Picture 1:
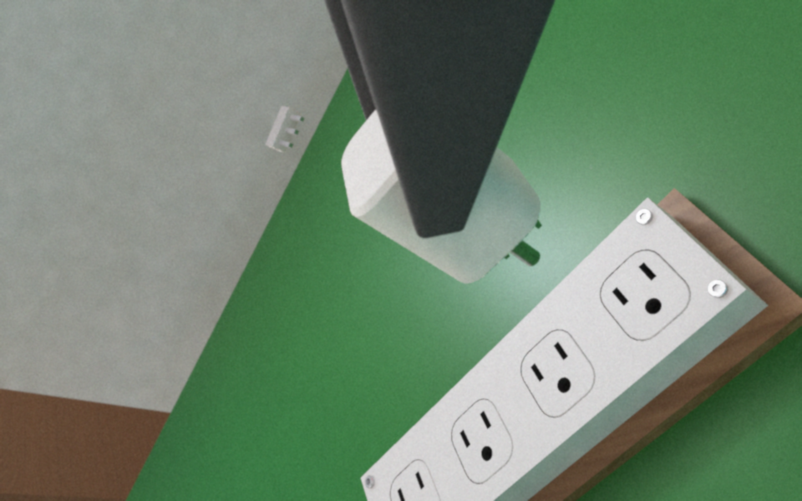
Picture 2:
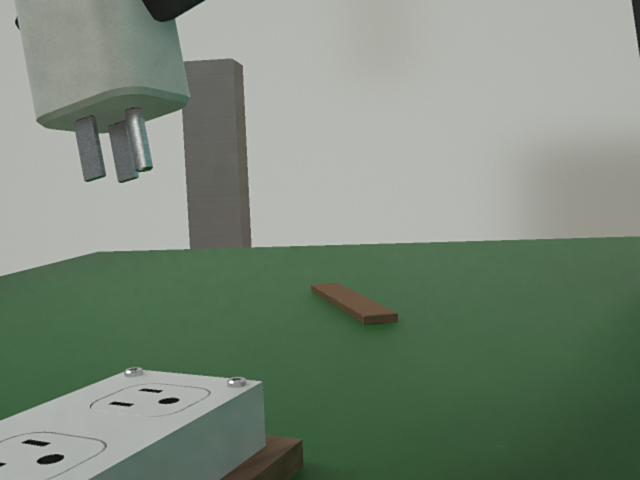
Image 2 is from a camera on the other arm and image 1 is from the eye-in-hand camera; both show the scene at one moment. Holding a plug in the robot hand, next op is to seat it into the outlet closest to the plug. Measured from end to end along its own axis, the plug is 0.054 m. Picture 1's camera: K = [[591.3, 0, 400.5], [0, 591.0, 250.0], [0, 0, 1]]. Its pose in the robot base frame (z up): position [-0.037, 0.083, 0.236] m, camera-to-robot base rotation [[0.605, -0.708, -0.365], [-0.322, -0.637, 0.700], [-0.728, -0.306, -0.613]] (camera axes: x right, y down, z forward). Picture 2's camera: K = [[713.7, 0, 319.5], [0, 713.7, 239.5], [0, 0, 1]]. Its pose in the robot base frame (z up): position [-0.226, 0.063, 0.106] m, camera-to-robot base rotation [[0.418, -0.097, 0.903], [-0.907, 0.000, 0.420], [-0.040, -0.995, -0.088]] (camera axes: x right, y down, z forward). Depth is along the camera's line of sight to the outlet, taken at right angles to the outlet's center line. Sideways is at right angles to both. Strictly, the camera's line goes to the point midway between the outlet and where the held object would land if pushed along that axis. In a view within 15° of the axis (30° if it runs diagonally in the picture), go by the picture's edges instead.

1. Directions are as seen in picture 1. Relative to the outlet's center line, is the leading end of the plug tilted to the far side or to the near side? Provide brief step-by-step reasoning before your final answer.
If it were straight, the plug would be seen about 41° from end-on
It's seen about 51° from end-on
Its back end leans 51 - 41 = 10° to the far side, so its leading end points to the near side
Answer: near side
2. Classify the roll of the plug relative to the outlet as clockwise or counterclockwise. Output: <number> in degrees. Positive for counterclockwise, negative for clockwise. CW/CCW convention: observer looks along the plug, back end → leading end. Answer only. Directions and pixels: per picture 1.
-1
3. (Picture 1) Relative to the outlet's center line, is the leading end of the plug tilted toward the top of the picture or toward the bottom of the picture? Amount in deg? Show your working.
Leading end at (527,247)
50 mm back along its center line: (394,152)
If it were straight, that would be at (397,180)
The difference has a component of 23.5 px toward the top of the picture
At about 4.27 px/mm, that's 23.5 / 4.27 = 5.5 mm
Its back end leans asin(5.5 / 50) = 6° that way, so its leading end points toward the bottom of the picture
Answer: down, 6 degrees
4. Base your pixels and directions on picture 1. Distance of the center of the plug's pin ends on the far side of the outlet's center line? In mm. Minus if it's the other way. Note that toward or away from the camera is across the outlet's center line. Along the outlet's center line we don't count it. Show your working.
Picture 1: leading end at (527,247), outlet at (642,294)
Picture 2: leading end at (127,175), outlet at (151,398)
Let g be the gap along the axis, d the offset away from picture 1's camera, and s the offset downward in picture 1
s ≈ 3.9 mm
In picture 1 it looks 32.3 mm out along the axis: 0.51 g + 0.86 d - 0.02 s = 32.3
In picture 2 it looks 58.1 mm out along the axis: 0.96 g + 0.1 d - 0.27 s = 58.1
Solving: g = 61.5 mm, d = 1.2 mm
Answer: 1.2
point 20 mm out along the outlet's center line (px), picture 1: (612,278)
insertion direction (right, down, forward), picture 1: [0.73, 0.31, 0.61]
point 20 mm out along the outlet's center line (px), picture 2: (147,327)
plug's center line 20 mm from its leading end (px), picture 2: (113,102)
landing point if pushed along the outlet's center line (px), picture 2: (141,403)
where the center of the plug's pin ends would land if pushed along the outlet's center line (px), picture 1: (633,302)
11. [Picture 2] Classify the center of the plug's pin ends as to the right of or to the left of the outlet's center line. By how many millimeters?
left, 2.7 mm
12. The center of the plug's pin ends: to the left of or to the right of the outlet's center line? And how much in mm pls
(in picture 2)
left, 2.7 mm
